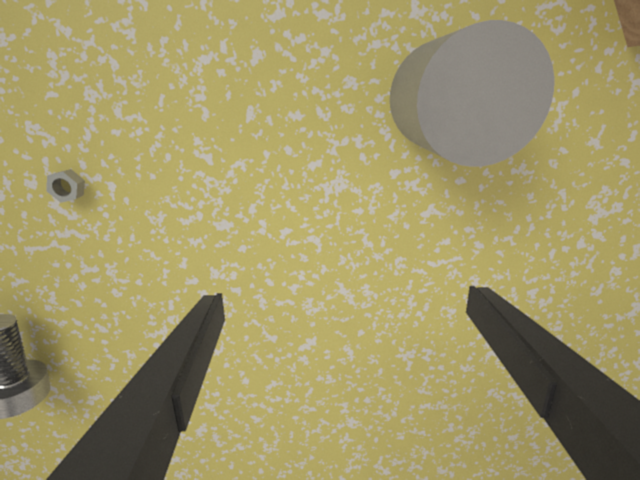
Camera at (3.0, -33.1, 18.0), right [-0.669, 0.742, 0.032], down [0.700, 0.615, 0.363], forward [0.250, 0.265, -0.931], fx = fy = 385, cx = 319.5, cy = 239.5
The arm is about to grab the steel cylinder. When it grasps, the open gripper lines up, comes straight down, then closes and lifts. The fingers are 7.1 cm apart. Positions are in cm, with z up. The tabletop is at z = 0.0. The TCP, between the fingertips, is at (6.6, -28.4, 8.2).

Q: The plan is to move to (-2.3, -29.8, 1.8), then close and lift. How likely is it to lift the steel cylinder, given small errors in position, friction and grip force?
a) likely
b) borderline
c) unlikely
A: c

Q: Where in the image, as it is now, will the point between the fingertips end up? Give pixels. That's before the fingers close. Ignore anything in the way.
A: (463, 41)

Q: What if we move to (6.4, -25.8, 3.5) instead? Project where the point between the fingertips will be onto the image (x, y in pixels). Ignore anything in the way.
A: (383, 277)
